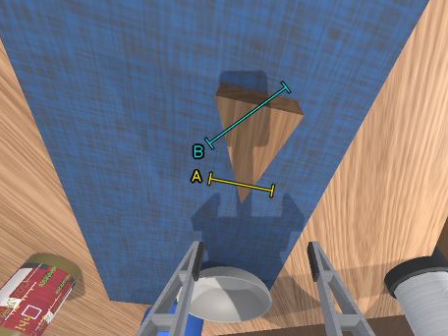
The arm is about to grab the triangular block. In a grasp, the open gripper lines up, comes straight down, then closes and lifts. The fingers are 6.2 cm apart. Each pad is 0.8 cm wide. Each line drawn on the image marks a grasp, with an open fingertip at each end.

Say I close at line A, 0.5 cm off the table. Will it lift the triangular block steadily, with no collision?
Yes
